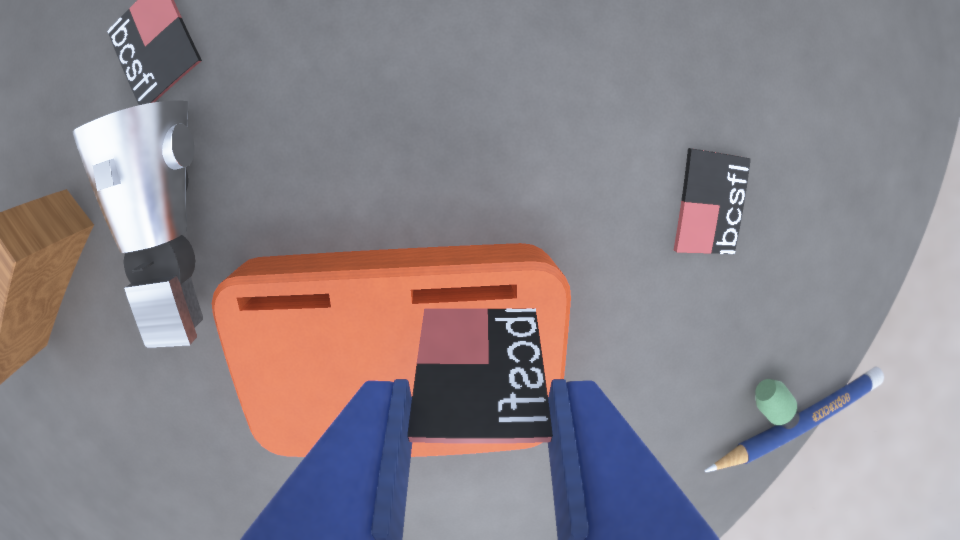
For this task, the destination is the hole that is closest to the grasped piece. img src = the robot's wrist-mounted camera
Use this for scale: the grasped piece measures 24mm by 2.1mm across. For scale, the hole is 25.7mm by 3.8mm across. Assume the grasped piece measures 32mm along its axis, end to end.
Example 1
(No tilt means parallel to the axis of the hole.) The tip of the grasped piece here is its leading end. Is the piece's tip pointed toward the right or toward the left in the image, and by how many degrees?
Toward the right, 8°
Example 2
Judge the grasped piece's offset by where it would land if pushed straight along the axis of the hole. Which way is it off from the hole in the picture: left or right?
Right
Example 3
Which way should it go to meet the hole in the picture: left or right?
Left
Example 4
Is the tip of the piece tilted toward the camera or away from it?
toward
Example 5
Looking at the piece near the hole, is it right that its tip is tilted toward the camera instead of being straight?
Yes
